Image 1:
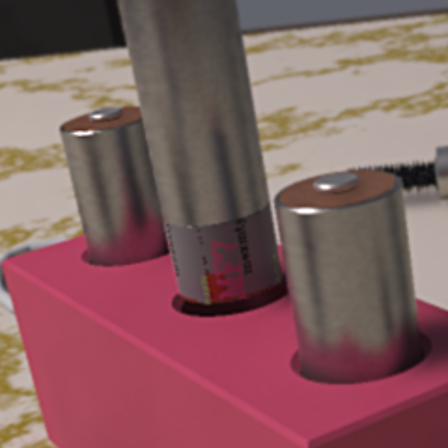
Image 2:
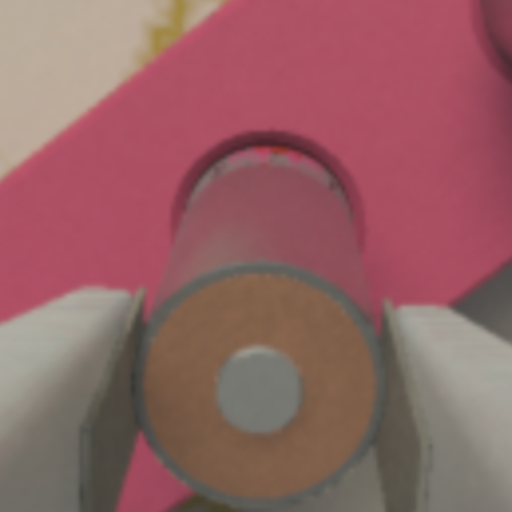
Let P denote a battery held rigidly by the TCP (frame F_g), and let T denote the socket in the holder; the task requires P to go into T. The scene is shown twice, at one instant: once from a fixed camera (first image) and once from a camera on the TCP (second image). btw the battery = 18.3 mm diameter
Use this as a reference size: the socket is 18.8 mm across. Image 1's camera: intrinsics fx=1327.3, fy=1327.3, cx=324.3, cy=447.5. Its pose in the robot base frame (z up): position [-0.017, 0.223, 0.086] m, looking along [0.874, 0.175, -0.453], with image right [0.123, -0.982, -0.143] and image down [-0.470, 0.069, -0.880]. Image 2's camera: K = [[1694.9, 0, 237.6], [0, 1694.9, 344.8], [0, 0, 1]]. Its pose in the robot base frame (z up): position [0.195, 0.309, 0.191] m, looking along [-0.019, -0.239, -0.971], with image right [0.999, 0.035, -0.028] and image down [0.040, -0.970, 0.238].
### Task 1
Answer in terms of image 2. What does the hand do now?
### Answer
It's lined up and straight, so slide it straight in.
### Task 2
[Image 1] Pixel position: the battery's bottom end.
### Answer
(230, 284)
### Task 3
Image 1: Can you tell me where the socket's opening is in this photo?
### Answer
(232, 292)
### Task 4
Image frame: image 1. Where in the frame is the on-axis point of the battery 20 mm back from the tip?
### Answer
(209, 172)
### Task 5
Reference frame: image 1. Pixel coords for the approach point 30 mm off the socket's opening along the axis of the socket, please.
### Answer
(200, 121)
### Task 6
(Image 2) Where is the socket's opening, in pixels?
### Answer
(267, 228)
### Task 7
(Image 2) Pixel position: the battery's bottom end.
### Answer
(267, 230)
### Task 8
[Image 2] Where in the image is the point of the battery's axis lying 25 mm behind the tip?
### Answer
(265, 276)
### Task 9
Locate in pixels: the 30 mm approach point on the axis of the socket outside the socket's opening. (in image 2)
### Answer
(264, 284)
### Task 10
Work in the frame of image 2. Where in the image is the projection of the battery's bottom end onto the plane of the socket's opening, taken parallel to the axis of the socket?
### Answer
(267, 228)
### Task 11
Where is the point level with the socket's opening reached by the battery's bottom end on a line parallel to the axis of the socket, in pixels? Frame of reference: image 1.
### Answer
(232, 292)
